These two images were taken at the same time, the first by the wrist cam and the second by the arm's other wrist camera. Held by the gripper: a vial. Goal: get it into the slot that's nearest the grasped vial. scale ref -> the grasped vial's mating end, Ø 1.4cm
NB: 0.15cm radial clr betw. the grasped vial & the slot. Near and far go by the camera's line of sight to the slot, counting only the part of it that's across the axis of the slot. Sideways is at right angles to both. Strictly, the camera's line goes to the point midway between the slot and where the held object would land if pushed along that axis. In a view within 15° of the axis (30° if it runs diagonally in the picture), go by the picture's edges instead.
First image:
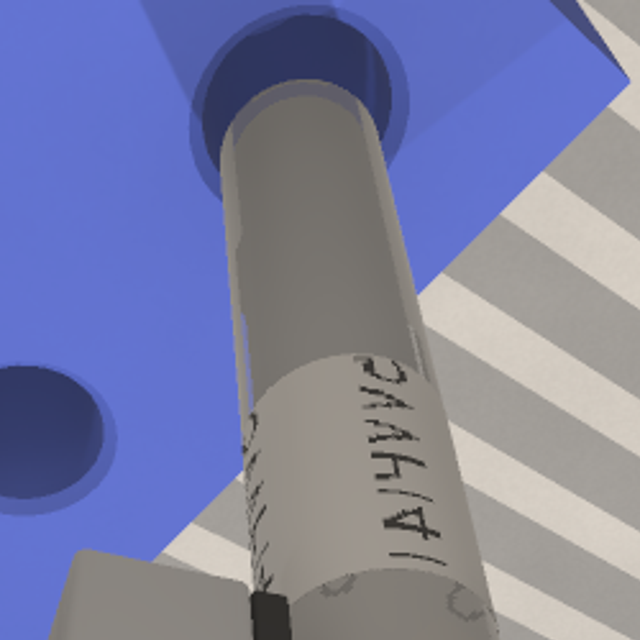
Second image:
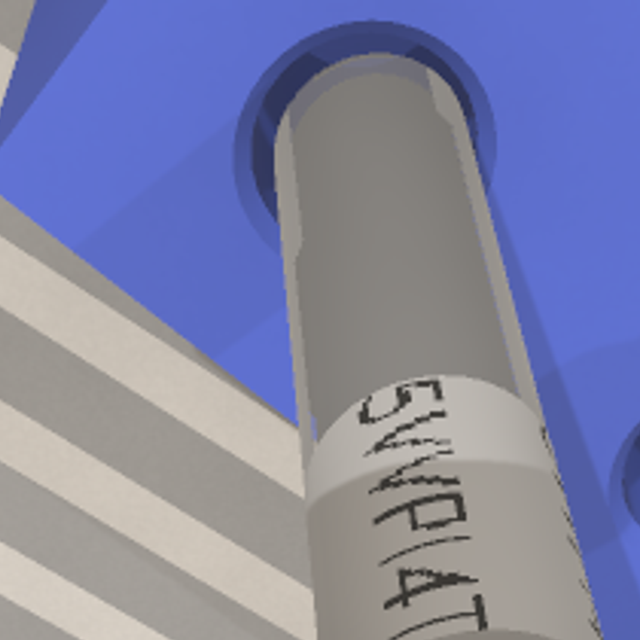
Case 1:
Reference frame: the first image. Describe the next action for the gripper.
Swing the vial's back end 4° right and 2° farther from the camera, pivoting on its tip. Move the vial 2 mm closer to the camera. Then guide it straight in.
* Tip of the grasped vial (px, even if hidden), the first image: (298, 154)
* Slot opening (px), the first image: (299, 121)
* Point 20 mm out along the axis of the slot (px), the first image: (336, 237)
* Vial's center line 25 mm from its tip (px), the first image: (322, 306)
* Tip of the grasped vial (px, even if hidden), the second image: (369, 146)
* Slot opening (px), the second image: (363, 158)
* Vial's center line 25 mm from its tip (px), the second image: (400, 325)
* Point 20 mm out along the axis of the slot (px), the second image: (364, 291)
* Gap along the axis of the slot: 2 mm
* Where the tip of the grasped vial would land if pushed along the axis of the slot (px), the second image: (368, 133)
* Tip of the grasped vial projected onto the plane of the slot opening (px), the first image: (294, 142)

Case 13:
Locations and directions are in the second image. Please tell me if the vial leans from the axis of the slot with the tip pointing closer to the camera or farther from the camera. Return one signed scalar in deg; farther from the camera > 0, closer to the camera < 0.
-1
